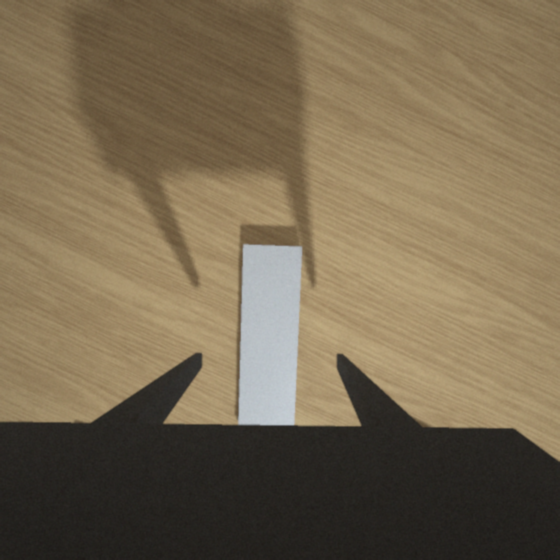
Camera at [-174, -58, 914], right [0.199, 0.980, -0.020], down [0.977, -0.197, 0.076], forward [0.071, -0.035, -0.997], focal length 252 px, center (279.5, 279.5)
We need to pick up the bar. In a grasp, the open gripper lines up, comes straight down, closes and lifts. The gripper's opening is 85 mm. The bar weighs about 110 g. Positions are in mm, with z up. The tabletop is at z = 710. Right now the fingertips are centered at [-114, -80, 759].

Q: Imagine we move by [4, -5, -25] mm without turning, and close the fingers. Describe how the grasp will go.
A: The fingers miss it, and close on air.

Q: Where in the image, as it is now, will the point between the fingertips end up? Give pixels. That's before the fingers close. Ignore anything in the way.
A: [266, 353]
